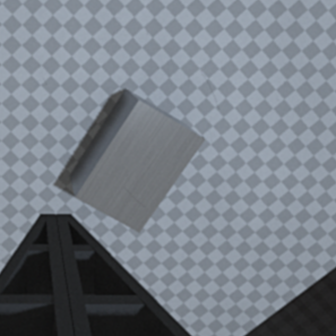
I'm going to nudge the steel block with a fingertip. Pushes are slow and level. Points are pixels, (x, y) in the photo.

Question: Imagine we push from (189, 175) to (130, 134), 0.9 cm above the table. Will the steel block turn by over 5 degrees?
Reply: Yes.
